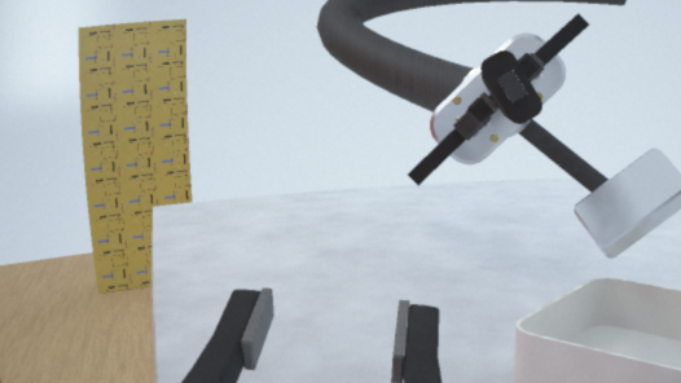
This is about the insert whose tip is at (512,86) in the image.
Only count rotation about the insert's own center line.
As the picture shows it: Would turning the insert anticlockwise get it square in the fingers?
yes

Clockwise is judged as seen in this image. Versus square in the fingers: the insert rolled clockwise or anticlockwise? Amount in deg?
13° clockwise
